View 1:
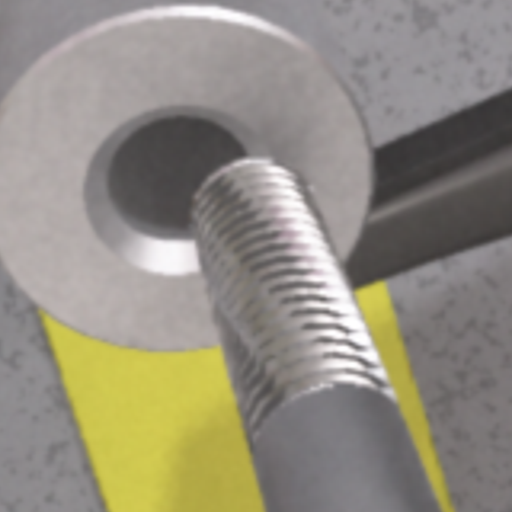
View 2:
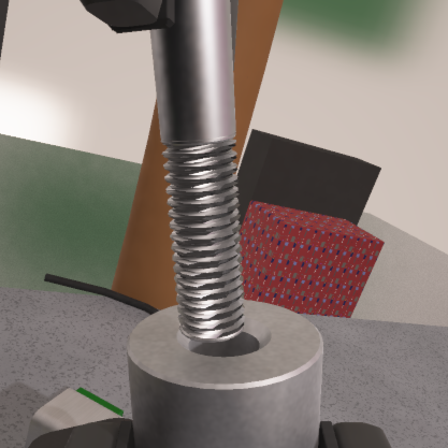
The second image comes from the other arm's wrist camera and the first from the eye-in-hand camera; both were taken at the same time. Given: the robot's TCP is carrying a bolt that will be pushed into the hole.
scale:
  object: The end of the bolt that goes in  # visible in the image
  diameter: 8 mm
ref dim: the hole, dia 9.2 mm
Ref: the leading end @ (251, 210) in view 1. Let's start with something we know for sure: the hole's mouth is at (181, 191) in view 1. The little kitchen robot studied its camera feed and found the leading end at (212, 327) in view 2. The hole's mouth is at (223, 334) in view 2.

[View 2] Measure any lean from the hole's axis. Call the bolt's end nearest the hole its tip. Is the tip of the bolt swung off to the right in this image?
Yes.

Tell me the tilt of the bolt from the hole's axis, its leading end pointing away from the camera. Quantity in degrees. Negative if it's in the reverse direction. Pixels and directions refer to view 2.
4

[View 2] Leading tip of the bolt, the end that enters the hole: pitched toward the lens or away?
Away

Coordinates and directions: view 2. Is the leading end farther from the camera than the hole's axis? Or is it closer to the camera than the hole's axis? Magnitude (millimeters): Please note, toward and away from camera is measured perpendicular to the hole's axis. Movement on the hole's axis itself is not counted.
closer, 3.9 mm

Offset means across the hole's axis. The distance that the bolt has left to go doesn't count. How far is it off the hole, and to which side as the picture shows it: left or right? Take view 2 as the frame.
1.4 mm to the left

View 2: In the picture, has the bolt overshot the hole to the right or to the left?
It has overshot to the left.
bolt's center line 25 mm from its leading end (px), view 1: (342, 482)
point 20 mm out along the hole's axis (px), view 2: (221, 177)
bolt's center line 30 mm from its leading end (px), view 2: (192, 55)
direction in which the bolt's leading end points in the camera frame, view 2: [0.08, 0.92, 0.38]
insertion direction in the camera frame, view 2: [0.03, 0.95, 0.32]
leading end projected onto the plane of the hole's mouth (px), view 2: (212, 348)
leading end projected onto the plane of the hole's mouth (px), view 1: (247, 187)

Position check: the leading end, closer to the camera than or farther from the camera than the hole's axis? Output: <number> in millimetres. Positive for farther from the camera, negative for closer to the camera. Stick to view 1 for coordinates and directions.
0.5
